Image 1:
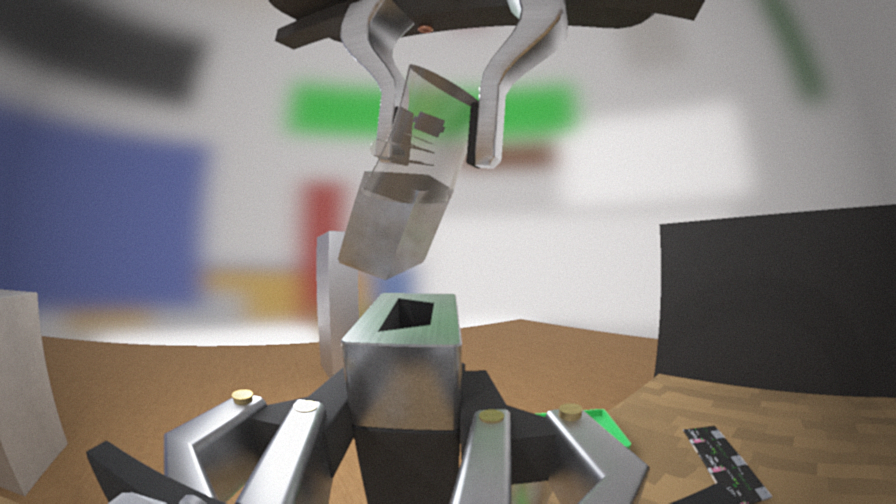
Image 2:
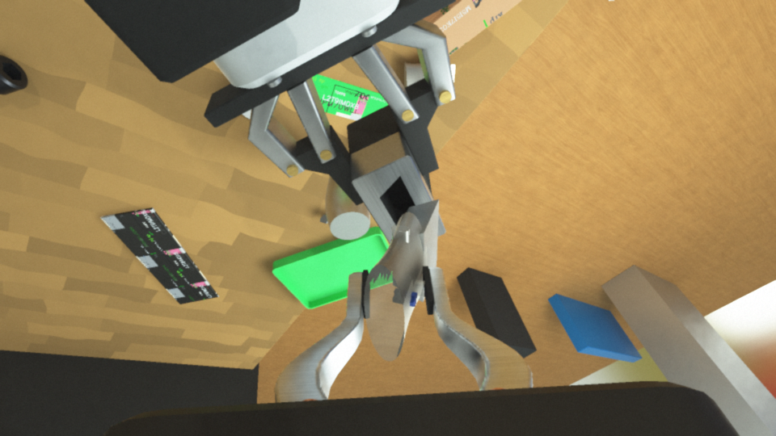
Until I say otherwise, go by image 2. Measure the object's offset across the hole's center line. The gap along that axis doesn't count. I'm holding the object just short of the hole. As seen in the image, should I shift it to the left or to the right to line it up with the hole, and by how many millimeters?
To the left, 6 mm
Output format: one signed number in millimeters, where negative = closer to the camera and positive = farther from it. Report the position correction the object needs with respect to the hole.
-2
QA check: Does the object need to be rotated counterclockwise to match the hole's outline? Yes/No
Yes
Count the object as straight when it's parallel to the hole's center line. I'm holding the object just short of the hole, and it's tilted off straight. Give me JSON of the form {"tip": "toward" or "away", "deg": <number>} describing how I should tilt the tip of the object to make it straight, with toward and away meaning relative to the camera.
{"tip": "toward", "deg": 11}
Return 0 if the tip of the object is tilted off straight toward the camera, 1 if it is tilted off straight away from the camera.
1
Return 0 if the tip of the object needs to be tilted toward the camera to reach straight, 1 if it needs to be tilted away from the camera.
0
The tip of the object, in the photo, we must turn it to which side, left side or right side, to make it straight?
left
